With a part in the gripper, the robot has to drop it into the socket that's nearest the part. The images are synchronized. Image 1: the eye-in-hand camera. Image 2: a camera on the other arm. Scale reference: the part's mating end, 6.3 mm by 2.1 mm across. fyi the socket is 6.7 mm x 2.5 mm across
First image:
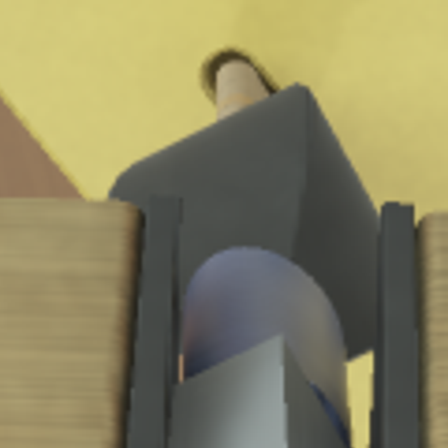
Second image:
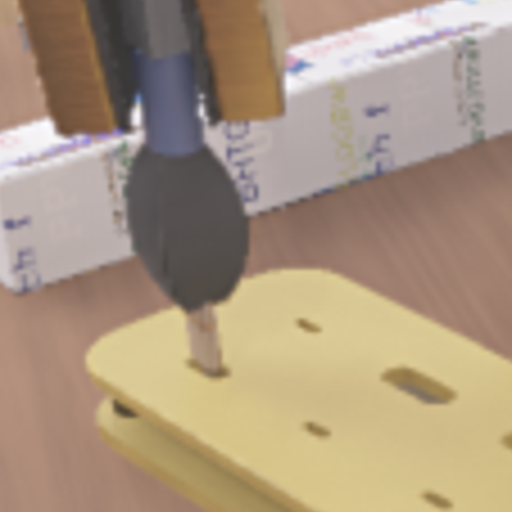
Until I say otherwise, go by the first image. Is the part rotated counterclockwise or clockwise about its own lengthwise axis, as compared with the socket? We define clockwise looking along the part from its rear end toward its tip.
Clockwise
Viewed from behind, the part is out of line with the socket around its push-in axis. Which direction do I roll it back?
Counterclockwise
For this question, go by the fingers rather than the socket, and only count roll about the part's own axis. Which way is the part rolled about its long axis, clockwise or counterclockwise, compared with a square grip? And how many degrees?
Counterclockwise, 29°
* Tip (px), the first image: (256, 113)
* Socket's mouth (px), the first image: (255, 107)
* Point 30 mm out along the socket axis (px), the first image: (265, 354)
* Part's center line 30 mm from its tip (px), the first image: (265, 362)
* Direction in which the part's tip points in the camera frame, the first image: [0.00, -0.37, 0.93]
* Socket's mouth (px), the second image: (207, 366)
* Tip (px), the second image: (206, 360)
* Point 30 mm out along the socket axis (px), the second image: (172, 124)
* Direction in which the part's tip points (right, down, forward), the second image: [0.06, 0.82, 0.57]
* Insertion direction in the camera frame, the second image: [0.06, 0.82, 0.57]
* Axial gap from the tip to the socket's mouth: 0.8 mm
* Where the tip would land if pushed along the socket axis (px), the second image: (207, 366)
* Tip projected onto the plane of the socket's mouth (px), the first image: (255, 107)
